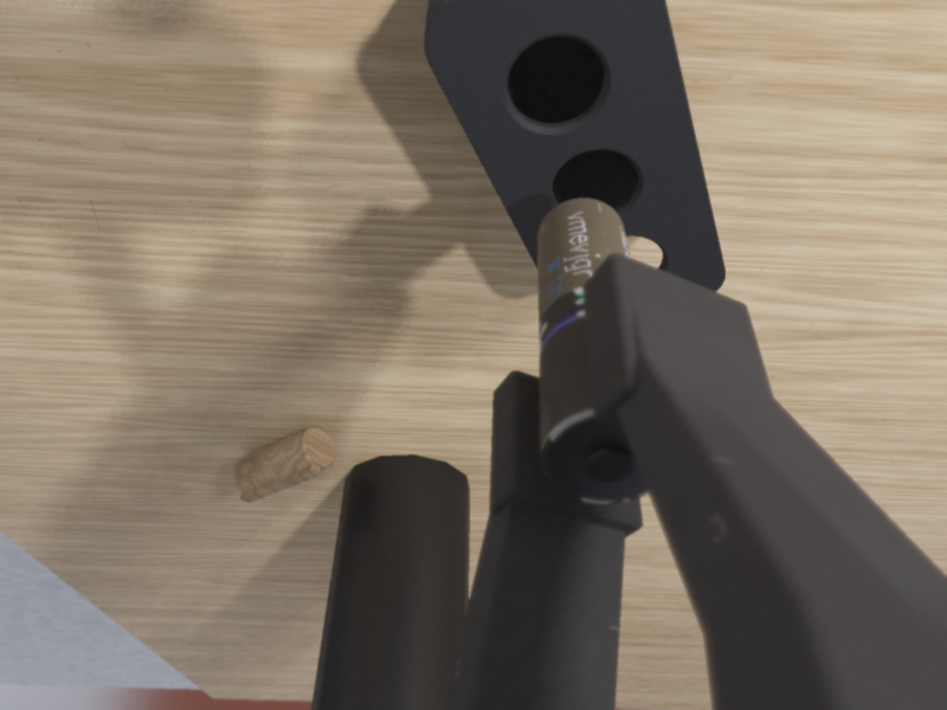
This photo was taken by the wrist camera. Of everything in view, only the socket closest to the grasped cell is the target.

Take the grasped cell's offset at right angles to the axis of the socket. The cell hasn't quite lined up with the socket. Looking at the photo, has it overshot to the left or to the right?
It has overshot to the left.
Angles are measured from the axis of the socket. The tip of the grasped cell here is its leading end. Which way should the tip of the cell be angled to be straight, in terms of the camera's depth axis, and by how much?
Toward the camera, 15°
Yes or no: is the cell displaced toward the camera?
Yes
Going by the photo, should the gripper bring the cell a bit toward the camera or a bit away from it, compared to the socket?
A bit away from the camera, 1.3 mm.
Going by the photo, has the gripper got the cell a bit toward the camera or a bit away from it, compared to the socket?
A bit toward the camera, 1.3 mm.
